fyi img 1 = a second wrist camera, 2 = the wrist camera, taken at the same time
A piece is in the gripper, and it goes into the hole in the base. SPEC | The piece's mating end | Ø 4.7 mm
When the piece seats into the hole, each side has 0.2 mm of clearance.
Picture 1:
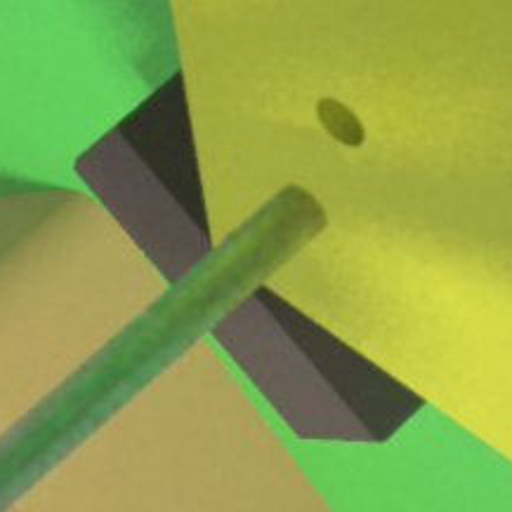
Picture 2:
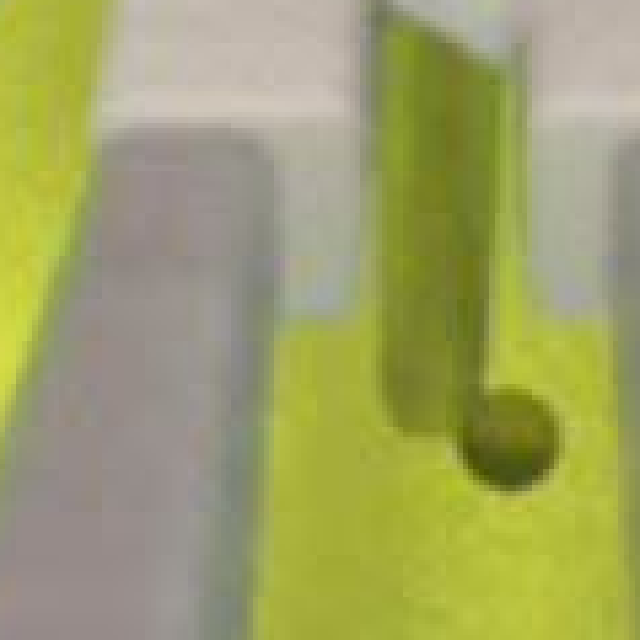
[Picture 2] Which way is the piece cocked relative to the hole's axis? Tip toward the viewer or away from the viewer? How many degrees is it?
0°
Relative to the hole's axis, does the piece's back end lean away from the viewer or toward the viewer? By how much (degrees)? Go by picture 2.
0°
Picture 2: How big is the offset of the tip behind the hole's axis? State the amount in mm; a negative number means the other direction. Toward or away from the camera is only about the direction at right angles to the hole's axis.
-0.2
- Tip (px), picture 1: (305, 206)
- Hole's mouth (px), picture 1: (340, 122)
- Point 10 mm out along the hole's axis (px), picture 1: (253, 199)
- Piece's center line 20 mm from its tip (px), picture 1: (127, 363)
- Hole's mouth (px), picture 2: (508, 439)
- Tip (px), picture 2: (432, 389)
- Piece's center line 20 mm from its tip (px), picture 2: (437, 199)
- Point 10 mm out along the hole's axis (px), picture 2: (514, 358)
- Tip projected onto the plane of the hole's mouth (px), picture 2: (431, 440)
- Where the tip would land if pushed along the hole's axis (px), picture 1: (360, 157)
